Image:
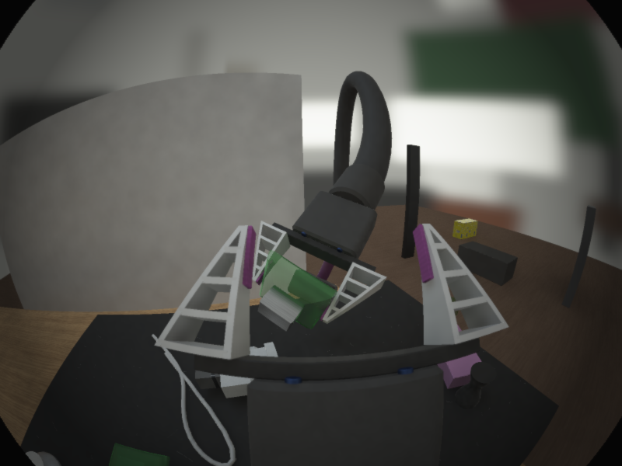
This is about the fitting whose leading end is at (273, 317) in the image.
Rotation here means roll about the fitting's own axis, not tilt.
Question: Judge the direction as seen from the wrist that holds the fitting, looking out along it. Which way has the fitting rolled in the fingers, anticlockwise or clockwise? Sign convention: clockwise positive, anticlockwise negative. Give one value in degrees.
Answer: -11
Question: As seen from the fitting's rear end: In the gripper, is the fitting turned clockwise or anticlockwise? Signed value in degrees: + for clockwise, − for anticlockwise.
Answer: -11
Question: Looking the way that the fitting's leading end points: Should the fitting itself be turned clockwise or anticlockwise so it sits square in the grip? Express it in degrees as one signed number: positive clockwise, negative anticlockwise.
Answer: 11
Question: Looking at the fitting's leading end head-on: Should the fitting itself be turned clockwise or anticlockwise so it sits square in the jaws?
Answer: Anticlockwise
